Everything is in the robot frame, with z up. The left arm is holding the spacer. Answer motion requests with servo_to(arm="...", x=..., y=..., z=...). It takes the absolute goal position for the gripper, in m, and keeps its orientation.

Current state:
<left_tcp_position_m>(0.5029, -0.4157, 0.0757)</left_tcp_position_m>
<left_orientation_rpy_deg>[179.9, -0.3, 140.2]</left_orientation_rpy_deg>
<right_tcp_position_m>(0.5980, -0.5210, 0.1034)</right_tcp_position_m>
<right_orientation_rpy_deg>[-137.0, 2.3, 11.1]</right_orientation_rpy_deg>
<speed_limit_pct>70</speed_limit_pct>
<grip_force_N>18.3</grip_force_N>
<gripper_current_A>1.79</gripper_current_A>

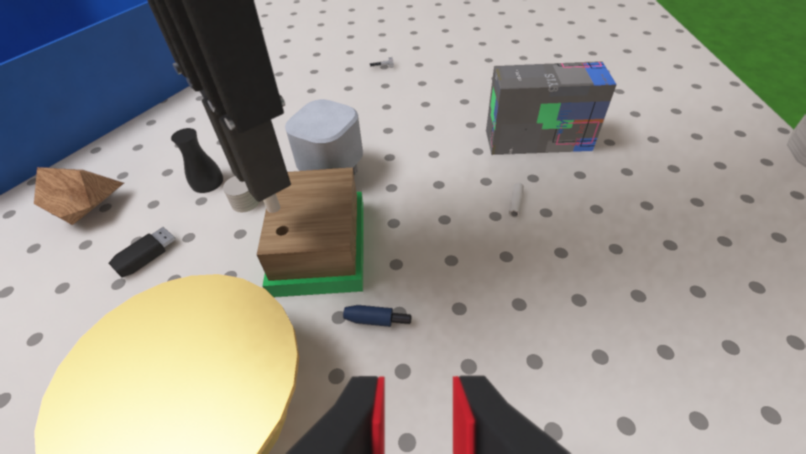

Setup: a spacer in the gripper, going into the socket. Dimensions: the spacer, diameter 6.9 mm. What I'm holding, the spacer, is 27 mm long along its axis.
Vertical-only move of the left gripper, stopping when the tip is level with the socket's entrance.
servo_to(arm="left", x=0.5029, y=-0.4157, z=0.0577)

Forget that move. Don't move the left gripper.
servo_to(arm="left", x=0.5029, y=-0.4157, z=0.0757)
